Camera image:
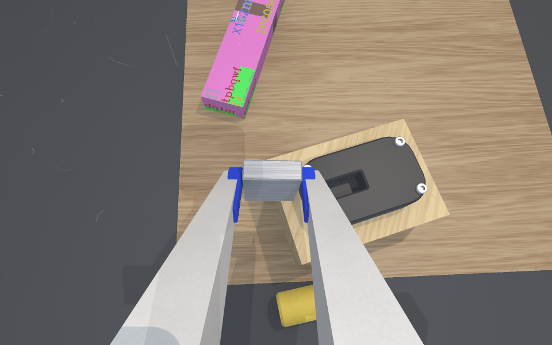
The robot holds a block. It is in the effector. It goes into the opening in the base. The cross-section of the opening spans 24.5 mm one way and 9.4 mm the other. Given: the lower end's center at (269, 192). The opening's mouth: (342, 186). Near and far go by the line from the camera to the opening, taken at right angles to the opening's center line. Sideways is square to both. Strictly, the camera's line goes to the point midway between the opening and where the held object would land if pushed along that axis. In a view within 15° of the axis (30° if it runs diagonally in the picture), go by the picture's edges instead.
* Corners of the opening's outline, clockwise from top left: (316, 184), (361, 170), (368, 187), (322, 201)
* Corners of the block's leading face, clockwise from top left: (246, 185), (292, 185), (292, 200), (245, 199)
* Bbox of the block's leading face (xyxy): [245, 185, 292, 200]
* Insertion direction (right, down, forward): [-0.02, 0.29, 0.96]
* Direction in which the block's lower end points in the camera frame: [-0.06, 0.34, 0.94]
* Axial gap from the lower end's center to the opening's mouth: 3.3 mm
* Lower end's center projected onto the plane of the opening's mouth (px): (269, 194)
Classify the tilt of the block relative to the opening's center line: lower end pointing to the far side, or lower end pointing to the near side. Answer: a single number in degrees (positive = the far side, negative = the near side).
-4
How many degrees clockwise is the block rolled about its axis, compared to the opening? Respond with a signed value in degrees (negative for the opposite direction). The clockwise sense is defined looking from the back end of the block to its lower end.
18
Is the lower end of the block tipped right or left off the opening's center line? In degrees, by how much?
Left, 1 degree
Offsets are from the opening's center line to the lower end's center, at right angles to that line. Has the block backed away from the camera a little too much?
No
